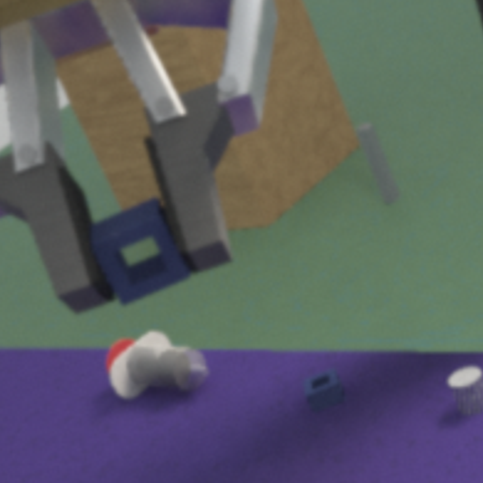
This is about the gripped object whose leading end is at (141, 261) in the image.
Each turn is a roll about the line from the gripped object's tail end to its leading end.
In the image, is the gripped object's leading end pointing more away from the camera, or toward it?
Toward
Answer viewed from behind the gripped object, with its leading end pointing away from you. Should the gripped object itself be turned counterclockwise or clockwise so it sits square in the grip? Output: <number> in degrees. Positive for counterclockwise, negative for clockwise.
4.8
